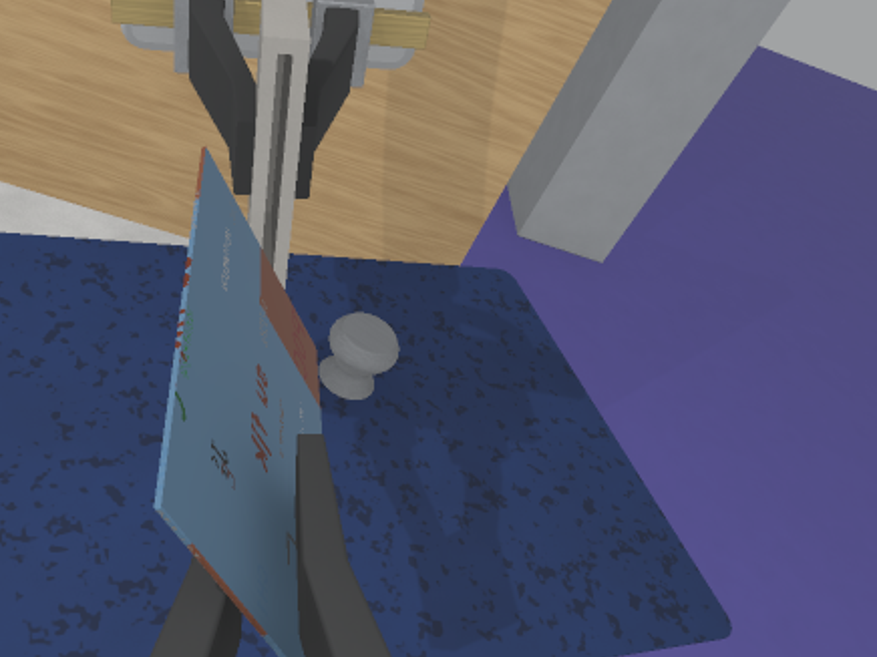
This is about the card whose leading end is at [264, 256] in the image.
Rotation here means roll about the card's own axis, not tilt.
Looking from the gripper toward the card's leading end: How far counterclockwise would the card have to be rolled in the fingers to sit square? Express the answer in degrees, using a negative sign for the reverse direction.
-24
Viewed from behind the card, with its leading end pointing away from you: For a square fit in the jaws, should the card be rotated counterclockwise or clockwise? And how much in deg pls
Clockwise, 24°
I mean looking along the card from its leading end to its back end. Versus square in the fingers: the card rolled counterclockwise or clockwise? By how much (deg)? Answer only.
Clockwise, 24°
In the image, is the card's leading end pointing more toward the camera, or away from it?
Away
